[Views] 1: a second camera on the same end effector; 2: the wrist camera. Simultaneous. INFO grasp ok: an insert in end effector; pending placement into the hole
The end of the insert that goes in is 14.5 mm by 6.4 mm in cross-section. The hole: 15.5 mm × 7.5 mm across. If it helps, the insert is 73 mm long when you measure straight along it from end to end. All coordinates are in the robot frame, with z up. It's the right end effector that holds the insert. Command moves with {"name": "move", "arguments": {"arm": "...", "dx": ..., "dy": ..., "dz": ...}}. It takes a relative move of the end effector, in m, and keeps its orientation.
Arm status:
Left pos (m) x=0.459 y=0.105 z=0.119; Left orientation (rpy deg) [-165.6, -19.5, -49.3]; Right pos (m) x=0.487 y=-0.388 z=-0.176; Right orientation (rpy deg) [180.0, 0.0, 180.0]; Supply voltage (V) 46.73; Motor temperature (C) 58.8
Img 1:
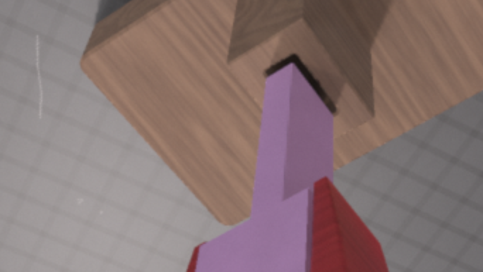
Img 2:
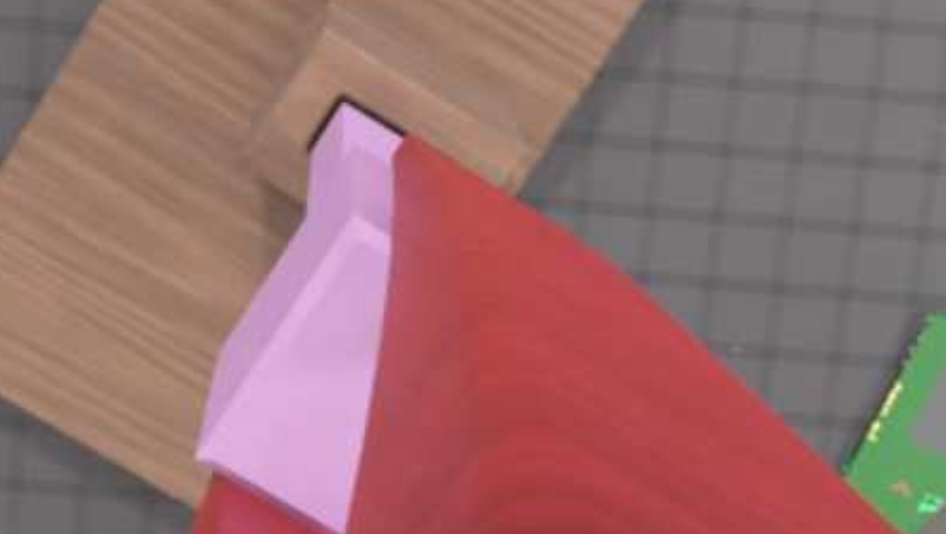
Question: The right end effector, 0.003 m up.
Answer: {"name": "move", "arguments": {"arm": "right", "dx": 0.000, "dy": 0.000, "dz": 0.003}}
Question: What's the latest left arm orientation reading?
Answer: [-165.6, -19.5, -49.3]
